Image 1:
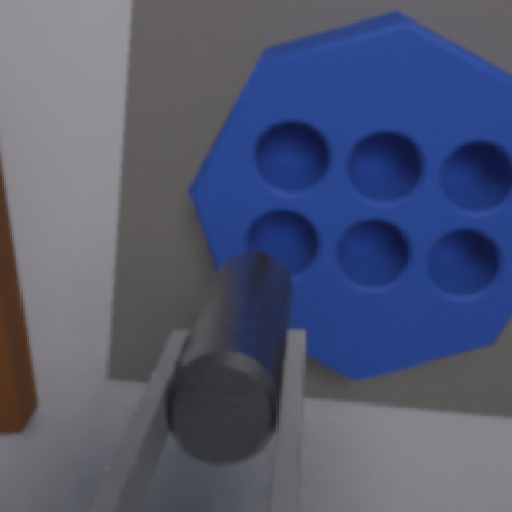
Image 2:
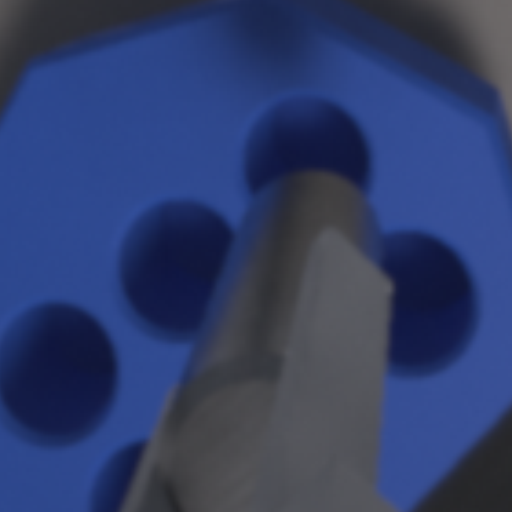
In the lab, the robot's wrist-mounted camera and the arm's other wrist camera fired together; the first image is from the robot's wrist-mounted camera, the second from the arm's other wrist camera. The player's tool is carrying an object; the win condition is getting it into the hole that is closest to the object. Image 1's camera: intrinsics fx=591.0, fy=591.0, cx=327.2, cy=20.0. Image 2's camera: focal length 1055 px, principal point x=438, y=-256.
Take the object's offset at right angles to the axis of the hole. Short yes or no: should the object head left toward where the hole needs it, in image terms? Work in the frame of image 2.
Yes

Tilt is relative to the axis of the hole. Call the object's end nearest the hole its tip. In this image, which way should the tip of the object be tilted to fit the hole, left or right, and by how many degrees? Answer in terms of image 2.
Right, 6.1 degrees

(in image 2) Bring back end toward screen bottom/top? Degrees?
Toward screen top, 5.6°

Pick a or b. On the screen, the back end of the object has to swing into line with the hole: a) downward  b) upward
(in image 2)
b

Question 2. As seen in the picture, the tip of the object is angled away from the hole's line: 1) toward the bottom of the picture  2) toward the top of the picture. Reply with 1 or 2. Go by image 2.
2
